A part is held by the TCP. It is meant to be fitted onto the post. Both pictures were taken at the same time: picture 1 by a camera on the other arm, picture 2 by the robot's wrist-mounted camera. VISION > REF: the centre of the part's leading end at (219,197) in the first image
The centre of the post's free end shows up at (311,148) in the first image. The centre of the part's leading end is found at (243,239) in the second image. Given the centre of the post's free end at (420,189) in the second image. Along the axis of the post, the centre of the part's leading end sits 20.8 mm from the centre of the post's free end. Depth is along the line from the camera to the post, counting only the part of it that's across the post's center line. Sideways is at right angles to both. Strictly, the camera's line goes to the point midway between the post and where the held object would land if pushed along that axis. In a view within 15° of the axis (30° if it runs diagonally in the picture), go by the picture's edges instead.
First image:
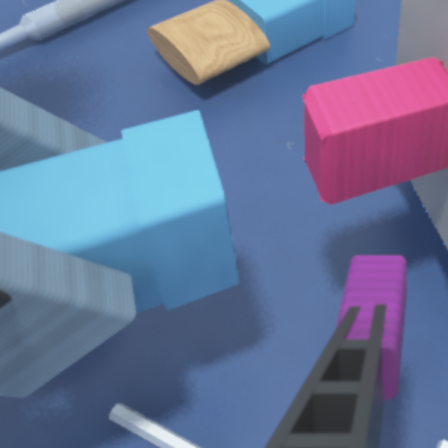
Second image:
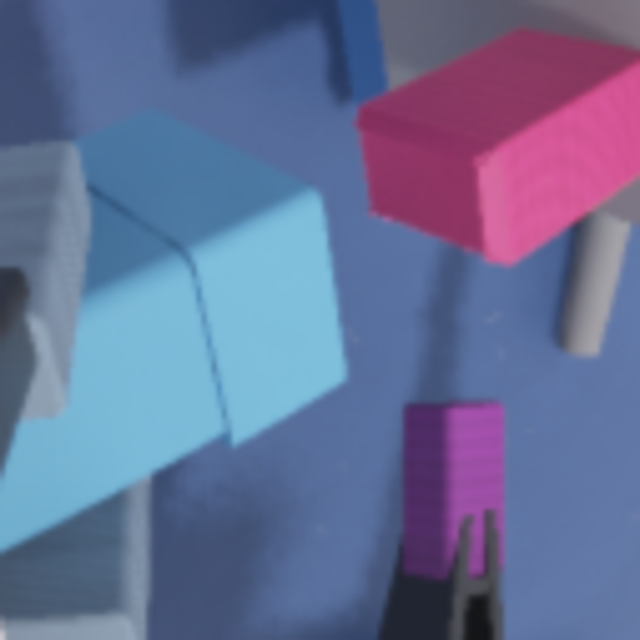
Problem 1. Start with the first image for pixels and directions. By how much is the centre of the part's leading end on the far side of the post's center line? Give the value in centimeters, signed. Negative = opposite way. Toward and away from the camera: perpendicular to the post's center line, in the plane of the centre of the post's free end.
0.64

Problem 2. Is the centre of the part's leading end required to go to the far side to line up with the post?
No

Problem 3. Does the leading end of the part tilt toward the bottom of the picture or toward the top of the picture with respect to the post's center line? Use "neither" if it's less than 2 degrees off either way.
neither

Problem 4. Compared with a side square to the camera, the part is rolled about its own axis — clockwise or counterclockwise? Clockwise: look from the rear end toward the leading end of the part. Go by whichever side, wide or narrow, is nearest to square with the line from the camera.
Counterclockwise

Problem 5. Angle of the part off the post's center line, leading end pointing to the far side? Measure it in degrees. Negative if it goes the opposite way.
-1

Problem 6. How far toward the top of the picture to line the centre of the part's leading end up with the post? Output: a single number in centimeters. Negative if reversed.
0.48

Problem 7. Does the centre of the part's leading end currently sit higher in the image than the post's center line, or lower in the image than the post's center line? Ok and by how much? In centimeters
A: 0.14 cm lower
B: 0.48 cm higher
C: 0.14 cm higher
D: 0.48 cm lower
D

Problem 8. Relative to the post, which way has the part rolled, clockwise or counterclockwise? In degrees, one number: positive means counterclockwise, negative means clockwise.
-3

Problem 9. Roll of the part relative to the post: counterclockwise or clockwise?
Clockwise
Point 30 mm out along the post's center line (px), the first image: (171,188)
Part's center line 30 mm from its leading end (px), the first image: (67,246)
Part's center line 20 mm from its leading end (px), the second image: (95,312)
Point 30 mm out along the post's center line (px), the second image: (220,298)
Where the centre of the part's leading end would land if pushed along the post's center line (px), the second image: (375,170)
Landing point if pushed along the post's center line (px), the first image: (311,171)
